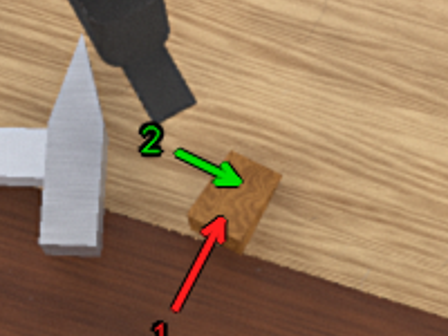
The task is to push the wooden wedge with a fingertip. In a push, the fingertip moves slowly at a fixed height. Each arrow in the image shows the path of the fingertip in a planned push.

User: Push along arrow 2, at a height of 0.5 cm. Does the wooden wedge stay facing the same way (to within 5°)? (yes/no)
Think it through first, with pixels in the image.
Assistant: The push goes from (178, 152) to (237, 181).
In the image, it goes mostly right.
The center of mass is at (230, 208).
The push's line passes above the center of mass.
Pushing right, above the center of mass, turns it clockwise.
Answer: no
